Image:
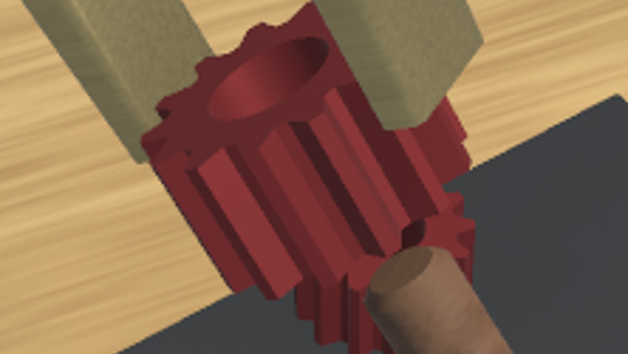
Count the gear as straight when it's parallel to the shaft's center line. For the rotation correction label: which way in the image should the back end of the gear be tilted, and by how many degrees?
Left, 2°

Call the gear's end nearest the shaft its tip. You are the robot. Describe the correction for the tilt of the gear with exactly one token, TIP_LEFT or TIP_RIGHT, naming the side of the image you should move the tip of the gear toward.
TIP_RIGHT

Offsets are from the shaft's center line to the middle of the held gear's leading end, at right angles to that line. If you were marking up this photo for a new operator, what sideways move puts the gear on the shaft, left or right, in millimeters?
Right, 2 mm

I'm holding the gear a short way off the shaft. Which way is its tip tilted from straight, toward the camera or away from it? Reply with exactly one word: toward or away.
away
